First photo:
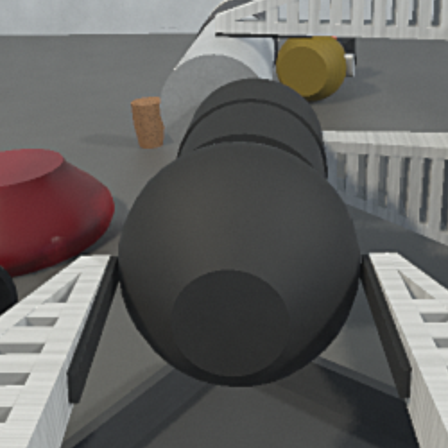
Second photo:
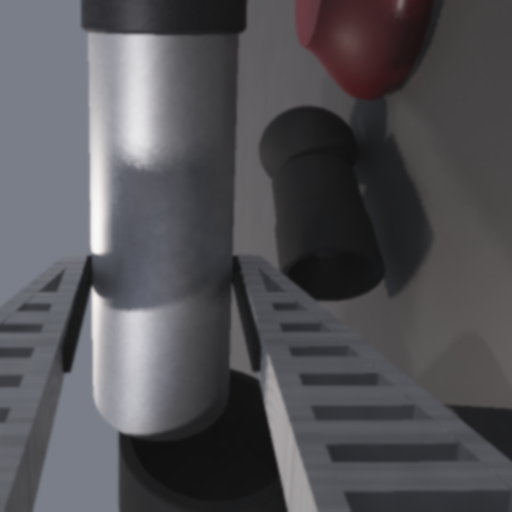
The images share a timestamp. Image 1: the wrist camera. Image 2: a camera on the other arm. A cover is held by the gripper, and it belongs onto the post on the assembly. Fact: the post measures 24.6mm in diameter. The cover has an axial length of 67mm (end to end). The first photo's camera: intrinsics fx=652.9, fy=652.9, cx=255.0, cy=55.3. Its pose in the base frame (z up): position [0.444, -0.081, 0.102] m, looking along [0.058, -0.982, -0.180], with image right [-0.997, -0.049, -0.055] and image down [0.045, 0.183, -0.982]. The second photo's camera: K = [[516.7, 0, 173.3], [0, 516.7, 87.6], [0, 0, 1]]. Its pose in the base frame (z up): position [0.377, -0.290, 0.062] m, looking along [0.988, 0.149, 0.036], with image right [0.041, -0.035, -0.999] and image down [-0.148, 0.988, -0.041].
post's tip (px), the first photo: [214, 107]
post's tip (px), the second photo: [161, 386]
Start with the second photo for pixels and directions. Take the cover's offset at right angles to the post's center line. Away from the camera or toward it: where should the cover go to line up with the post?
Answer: Away from it
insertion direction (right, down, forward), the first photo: [0.05, -0.21, 0.98]
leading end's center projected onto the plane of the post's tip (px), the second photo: [210, 425]
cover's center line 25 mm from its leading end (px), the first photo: [249, 188]
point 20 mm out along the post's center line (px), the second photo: [161, 481]
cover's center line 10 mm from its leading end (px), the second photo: [209, 479]
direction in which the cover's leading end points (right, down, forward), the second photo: [0.01, -0.99, -0.15]
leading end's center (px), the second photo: [210, 426]
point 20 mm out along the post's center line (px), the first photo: [203, 137]
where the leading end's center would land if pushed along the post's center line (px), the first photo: [255, 143]
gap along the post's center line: 0 mm
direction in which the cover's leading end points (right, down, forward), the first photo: [0.05, -0.21, 0.98]
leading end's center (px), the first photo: [255, 143]
